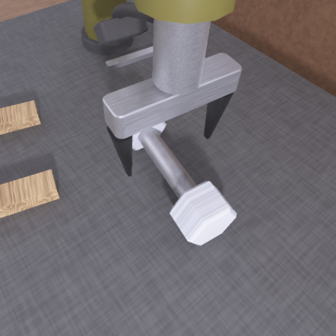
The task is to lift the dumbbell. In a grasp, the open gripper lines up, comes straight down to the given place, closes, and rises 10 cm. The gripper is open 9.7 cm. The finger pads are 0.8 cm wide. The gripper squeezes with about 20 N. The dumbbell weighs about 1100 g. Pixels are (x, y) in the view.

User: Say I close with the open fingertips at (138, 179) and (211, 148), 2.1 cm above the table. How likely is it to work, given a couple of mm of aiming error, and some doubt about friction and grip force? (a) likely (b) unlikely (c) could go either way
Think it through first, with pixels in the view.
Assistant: Way in: clear.
The fingers overlap it by 1.6 cm from their tips.
Width at the pads: 2.4 cm
Once gripped, the pads press on it head-on.
Weight: about 1100 g
Center of mass: (167, 163), 0.1 cm horizontally from the middle of where it's gripped
The pads can hold that.
Answer: a
